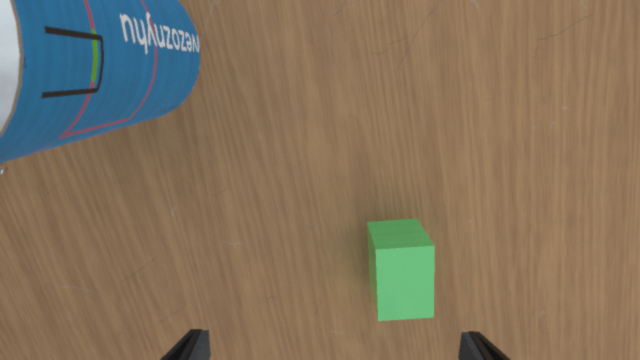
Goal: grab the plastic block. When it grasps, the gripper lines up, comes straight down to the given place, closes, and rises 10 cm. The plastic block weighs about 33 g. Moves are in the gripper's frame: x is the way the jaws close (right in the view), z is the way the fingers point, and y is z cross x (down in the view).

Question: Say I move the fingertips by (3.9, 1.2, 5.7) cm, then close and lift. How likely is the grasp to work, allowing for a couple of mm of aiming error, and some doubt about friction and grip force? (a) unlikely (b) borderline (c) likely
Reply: b

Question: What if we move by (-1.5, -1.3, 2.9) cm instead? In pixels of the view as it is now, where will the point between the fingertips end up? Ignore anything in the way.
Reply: (294, 264)
